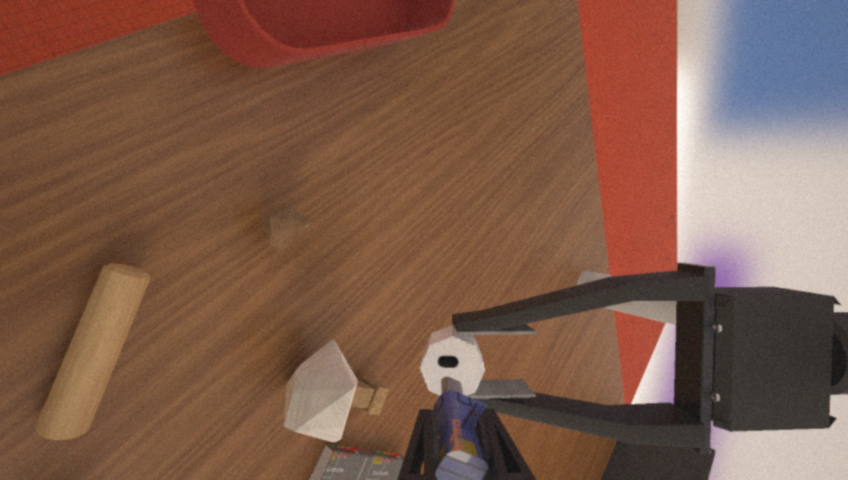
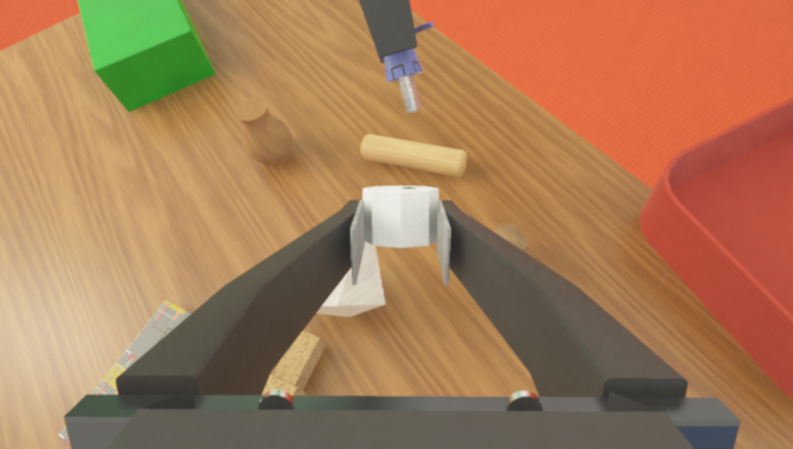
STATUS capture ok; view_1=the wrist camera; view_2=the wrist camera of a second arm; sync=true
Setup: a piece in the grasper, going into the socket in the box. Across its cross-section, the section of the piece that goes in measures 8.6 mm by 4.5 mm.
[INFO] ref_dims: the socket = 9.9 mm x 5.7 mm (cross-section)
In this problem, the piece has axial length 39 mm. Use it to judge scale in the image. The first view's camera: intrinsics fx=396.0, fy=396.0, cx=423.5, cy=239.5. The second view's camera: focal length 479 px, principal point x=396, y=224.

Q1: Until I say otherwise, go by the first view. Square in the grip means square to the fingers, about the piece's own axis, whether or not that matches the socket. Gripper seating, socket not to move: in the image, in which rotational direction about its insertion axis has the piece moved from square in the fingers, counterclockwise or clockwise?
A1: Clockwise

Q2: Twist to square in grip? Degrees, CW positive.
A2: -27°

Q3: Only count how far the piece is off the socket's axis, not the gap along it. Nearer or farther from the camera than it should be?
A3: nearer

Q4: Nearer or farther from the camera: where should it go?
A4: farther

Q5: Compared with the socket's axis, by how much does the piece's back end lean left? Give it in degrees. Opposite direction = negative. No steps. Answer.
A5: -5

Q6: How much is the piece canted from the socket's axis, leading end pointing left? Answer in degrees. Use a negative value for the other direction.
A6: 5

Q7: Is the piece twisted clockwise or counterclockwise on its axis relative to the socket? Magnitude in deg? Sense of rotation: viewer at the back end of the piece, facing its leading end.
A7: clockwise, 27°

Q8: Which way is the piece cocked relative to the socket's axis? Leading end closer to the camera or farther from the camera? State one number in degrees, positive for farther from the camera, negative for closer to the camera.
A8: -16

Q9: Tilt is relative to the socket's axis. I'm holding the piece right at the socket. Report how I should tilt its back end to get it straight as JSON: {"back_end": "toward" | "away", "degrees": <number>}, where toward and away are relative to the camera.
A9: {"back_end": "toward", "degrees": 16}

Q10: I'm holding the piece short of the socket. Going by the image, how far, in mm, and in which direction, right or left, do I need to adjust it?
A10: 1 mm, left

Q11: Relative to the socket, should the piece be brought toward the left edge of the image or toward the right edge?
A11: It should be brought toward the left edge.
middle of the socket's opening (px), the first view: x=448, y=361
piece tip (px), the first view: x=451, y=382
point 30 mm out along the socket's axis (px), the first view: x=447, y=388
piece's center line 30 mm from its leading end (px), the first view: x=458, y=445
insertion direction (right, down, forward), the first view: [0.07, -0.03, 1.00]
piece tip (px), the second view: x=414, y=111
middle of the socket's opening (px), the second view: x=408, y=188
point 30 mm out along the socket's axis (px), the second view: x=409, y=111
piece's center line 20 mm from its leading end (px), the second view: x=400, y=59
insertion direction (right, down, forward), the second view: [0.00, 0.99, 0.15]
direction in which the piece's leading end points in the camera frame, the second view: [0.27, 0.94, 0.22]
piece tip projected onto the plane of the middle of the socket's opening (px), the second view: x=413, y=188
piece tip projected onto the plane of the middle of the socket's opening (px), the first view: x=451, y=357

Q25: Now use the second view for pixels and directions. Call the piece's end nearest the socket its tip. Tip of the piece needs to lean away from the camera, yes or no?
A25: No

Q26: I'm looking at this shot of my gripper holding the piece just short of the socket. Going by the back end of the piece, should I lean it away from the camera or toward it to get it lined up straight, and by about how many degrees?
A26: Away from the camera, 5°
